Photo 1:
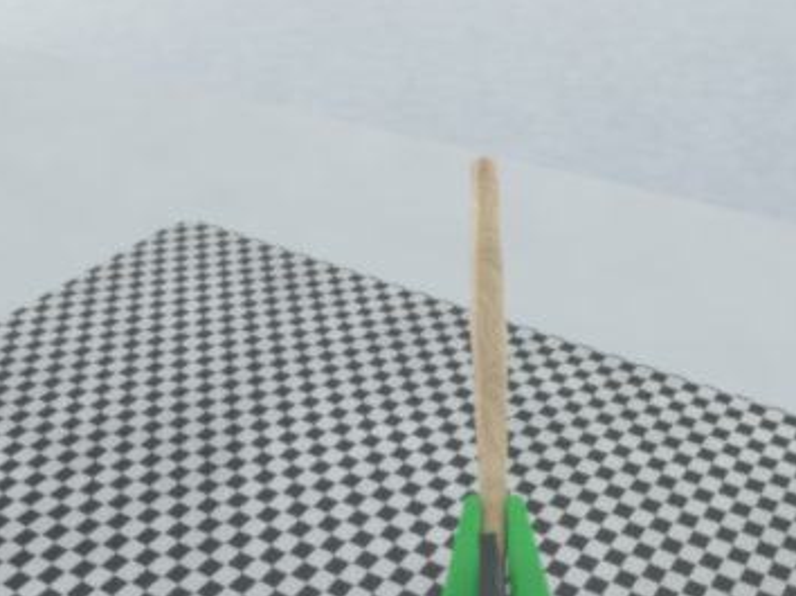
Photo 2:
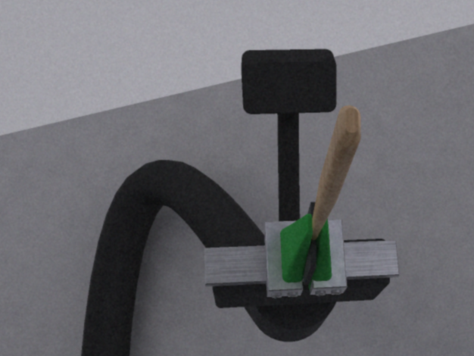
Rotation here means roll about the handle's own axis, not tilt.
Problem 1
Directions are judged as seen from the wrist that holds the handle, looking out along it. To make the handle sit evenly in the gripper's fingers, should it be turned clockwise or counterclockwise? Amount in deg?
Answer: clockwise, 4 degrees

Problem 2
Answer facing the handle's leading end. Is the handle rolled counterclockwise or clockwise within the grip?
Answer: clockwise

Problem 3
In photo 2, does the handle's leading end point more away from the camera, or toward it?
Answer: toward
